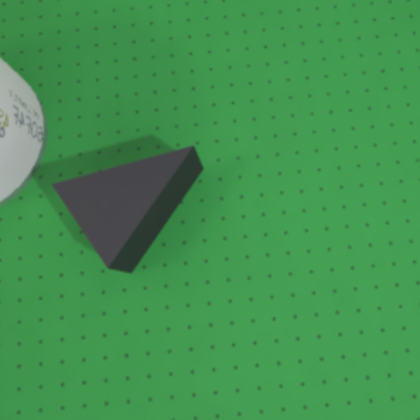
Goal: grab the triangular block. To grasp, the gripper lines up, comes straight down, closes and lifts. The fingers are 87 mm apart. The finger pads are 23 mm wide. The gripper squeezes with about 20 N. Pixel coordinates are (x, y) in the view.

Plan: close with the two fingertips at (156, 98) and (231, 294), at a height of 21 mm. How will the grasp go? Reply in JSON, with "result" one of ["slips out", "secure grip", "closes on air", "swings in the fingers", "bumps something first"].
{"result": "secure grip"}
